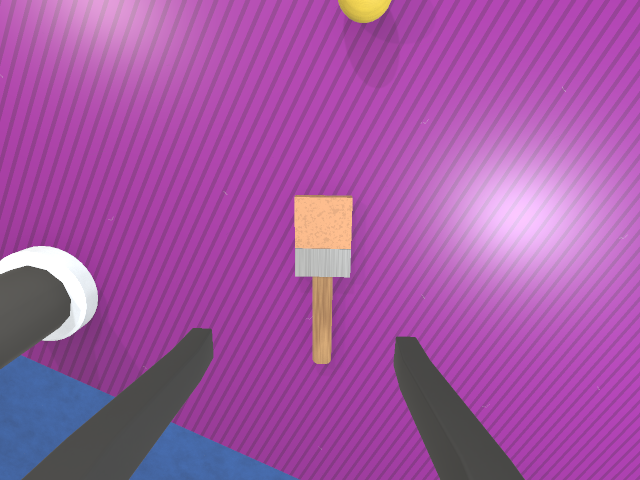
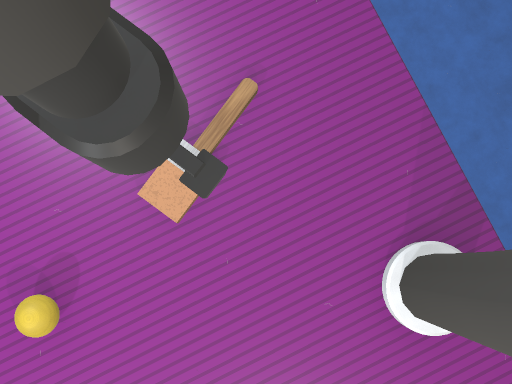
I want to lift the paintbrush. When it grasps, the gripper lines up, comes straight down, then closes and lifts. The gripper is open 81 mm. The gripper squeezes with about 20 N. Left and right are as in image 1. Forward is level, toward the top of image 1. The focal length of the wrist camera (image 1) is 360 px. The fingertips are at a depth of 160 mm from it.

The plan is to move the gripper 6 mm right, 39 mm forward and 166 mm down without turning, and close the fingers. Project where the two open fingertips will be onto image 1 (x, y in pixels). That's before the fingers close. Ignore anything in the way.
(278, 198) and (372, 201)

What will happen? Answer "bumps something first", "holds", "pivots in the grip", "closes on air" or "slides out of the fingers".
holds

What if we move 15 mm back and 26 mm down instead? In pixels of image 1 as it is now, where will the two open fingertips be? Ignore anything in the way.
(230, 341) and (384, 347)

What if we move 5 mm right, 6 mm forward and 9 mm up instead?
(216, 342) and (410, 350)
